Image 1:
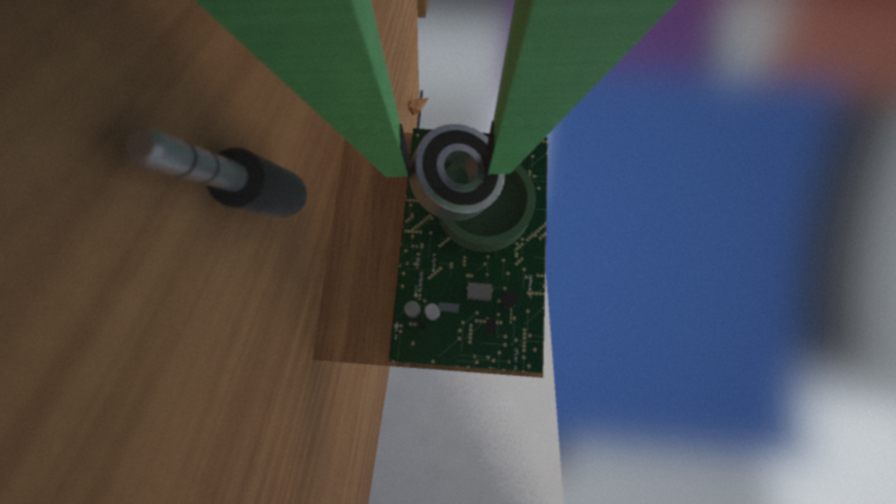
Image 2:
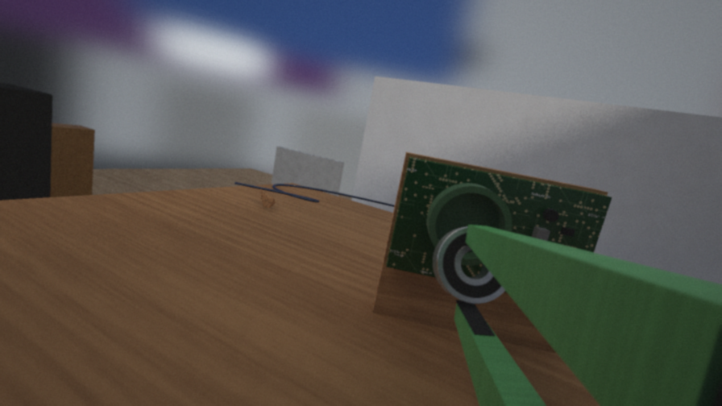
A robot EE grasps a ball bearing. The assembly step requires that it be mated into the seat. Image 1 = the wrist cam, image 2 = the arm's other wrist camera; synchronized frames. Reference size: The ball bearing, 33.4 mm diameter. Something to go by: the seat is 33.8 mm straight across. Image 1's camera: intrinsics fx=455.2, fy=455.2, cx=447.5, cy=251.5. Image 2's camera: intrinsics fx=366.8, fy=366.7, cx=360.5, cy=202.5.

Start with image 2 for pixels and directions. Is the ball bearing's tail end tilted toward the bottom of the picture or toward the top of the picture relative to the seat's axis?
up
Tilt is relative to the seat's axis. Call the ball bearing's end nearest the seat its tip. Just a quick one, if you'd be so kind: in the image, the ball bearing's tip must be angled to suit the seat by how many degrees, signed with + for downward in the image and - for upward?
-16.7°
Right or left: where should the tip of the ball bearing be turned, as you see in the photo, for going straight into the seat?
right
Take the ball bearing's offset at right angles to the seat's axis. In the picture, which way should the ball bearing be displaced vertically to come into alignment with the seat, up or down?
Up
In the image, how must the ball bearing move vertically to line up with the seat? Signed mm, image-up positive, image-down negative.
+14 mm
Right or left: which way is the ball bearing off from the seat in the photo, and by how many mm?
Left, 3 mm
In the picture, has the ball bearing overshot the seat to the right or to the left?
It has overshot to the left.
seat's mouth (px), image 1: (486, 196)
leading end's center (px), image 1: (452, 177)
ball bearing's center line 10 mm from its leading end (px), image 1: (460, 167)
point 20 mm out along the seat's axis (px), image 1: (490, 176)
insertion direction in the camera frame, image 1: [0.00, 0.25, 0.97]
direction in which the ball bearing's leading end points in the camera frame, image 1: [-0.29, 0.21, 0.93]
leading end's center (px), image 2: (468, 263)
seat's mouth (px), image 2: (470, 226)
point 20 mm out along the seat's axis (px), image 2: (479, 237)
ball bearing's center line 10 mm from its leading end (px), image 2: (475, 264)
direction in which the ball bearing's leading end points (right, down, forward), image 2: [0.02, 0.11, 0.99]
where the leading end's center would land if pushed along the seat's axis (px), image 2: (462, 252)
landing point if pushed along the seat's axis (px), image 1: (452, 193)
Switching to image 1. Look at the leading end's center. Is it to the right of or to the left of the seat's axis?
left
